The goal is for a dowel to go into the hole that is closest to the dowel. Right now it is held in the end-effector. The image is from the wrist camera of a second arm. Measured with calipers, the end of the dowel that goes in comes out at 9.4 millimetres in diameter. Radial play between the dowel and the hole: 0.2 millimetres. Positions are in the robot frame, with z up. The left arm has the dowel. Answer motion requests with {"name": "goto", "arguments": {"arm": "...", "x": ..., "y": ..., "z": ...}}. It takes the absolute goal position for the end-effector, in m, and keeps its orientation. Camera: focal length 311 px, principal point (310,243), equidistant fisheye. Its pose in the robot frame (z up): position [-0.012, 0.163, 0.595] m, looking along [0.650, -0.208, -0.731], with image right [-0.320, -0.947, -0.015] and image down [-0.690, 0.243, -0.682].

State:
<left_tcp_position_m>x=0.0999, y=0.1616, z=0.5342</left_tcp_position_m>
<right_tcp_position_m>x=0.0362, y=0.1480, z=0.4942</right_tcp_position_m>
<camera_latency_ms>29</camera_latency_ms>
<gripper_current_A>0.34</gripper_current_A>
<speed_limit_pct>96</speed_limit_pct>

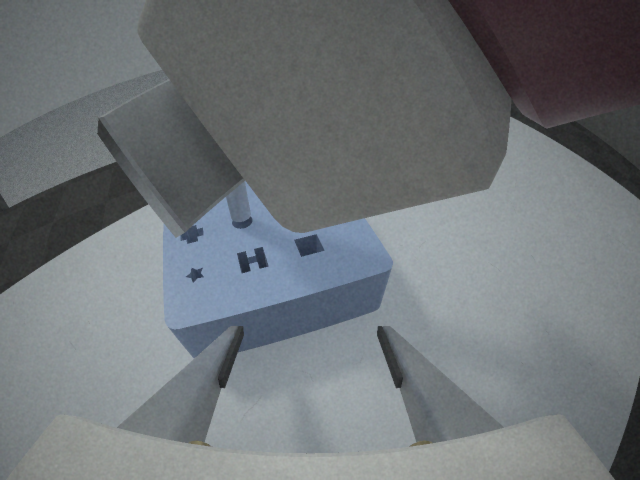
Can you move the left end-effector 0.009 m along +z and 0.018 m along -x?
{"name": "goto", "arguments": {"arm": "left", "x": 0.0819, "y": 0.1616, "z": 0.5432}}
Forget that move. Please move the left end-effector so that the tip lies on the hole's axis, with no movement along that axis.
{"name": "goto", "arguments": {"arm": "left", "x": 0.0999, "y": 0.1616, "z": 0.5342}}
